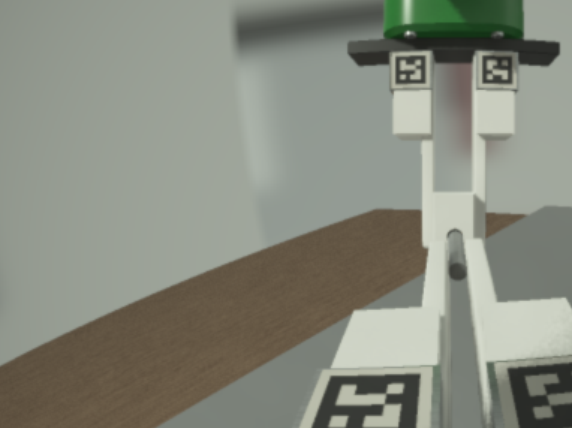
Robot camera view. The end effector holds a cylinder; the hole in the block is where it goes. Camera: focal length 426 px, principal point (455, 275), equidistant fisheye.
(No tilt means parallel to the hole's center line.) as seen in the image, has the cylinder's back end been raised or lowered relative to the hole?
it's been lowered.

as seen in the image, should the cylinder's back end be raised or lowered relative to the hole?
it should be raised.
